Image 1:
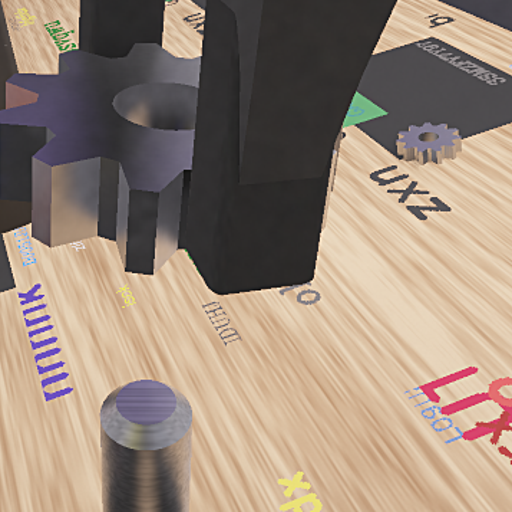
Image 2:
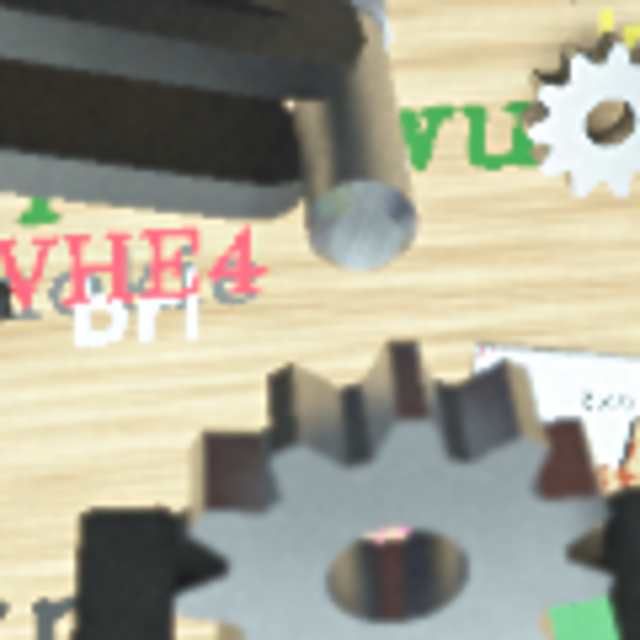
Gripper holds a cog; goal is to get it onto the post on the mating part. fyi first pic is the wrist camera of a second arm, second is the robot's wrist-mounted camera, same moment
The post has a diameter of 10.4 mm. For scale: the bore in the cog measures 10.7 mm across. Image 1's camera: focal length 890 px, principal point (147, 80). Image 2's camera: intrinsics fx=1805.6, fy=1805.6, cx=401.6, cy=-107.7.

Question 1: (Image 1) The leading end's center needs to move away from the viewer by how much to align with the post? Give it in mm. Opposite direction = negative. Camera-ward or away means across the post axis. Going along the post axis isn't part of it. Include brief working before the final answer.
Image 1: leading end at (164, 177), post at (146, 401)
Image 2: leading end at (387, 493), post at (363, 239)
Let g be the gap along the axis, d the offset away from image 1's camera, and s the offset to the right in image 1
s ≈ 1.7 mm
In image 1 it looks 20.6 mm out along the axis: 0.72 g + 0.7 d - 0.01 s = 20.6
In image 2 it looks -0.8 mm across the axis (right is positive): 0.9 d - 0.44 s = -0.8
Solving: g = 28.7 mm, d = -0.1 mm
Final answer: +0.1
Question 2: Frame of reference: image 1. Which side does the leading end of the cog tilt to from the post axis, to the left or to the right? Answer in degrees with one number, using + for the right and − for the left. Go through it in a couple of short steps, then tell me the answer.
Leading end at (164, 177)
10 mm back along its center line: (171, 82)
If it were straight, that would be at (165, 83)
The difference has a component of 5.7 px to the right
At about 10.75 px/mm, that's 5.7 / 10.75 = 0.5 mm
Its tail end leans asin(0.5 / 10) = 3° that way, so its leading end points to the left
Final answer: -3
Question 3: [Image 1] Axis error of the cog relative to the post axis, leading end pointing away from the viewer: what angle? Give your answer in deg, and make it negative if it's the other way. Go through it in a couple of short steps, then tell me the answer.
Leading end at (164, 177)
10 mm back along its center line: (171, 82)
If it were straight, that would be at (165, 83)
The difference has a component of 1.2 px away from the viewer
At about 4.5 px/mm, that's 1.2 / 4.5 = 0.3 mm
Its tail end leans asin(0.3 / 10) = 2° that way, so its leading end points toward the viewer
Final answer: -2
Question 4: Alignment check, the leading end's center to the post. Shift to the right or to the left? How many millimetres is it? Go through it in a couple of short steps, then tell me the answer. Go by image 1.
Leading end at (164, 177), post at (146, 401)
Gap along the axis ≈ 28.8 mm
Pushed straight on, it lands at (161, 401)
Its miss has a component of 15.5 px to the right
Scale that way ≈ 9.01 px/mm
Offset = 15.5 / 9.01 = 1.7 mm
Final answer: Left, 1.7 mm
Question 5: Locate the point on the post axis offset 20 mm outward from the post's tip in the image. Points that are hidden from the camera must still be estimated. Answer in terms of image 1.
(146, 251)
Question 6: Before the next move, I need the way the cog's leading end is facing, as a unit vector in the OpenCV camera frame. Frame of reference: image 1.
[-0.06, 0.92, 0.39]
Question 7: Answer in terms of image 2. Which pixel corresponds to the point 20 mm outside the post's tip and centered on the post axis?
(384, 396)
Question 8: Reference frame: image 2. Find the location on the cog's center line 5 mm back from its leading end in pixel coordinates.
(394, 546)
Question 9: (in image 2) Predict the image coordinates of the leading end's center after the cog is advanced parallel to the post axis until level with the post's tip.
(357, 254)
